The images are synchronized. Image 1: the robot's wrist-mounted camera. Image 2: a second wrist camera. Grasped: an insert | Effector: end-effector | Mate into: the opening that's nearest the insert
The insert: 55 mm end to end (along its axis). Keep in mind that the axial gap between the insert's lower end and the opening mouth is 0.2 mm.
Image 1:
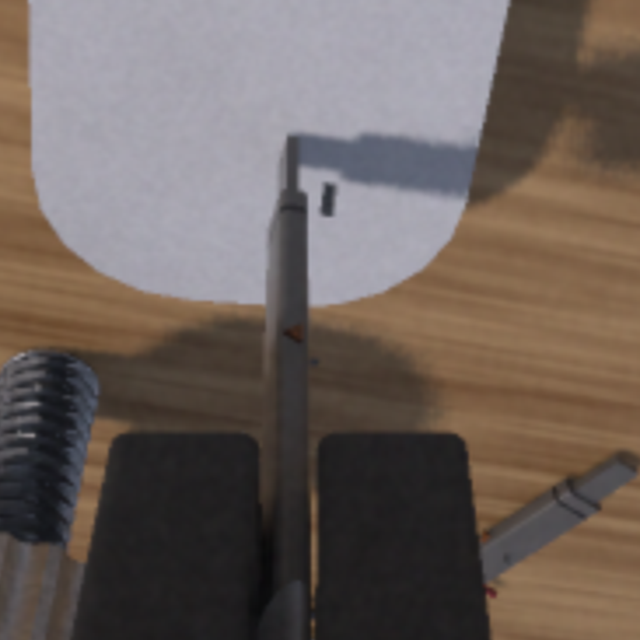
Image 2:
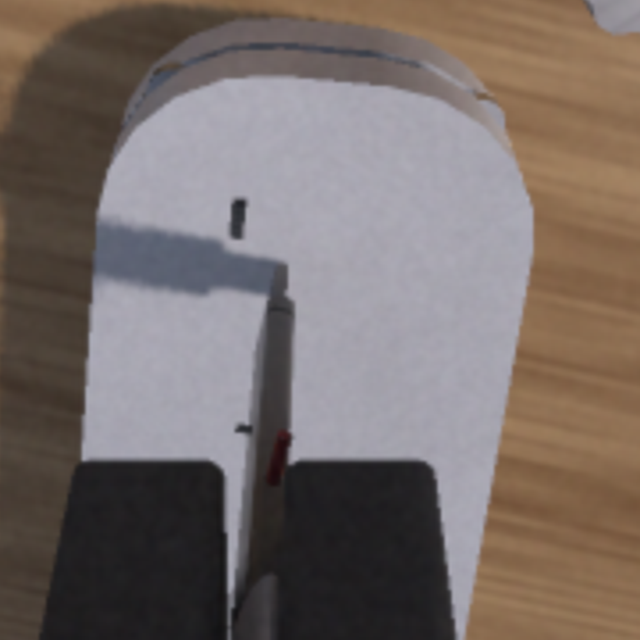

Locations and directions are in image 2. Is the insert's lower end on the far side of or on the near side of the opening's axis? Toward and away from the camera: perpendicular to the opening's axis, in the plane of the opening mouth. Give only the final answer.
Far side

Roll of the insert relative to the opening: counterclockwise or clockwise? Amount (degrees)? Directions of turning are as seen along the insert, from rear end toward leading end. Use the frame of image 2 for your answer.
7.5° clockwise

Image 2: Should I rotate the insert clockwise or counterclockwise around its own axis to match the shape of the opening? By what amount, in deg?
7.5° counterclockwise

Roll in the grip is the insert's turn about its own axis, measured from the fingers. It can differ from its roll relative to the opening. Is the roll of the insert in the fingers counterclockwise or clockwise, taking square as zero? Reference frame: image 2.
Clockwise

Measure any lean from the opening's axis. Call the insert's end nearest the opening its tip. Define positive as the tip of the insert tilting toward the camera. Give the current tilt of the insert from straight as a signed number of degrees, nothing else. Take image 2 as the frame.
-3.1

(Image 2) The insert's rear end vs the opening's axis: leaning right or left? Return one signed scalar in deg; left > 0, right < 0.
1.1

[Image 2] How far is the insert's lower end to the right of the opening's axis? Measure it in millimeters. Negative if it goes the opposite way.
3.9

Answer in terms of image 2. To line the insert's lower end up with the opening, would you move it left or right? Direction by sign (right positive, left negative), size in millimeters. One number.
-3.9
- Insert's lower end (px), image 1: (288, 150)
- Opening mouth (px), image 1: (328, 199)
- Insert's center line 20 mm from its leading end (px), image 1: (286, 348)
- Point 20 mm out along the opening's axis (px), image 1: (330, 390)
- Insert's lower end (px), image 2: (278, 280)
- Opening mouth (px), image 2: (237, 218)
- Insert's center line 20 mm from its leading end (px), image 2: (268, 426)
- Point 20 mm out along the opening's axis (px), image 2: (223, 367)
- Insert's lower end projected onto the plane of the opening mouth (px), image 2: (278, 278)
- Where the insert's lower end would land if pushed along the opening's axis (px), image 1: (288, 148)
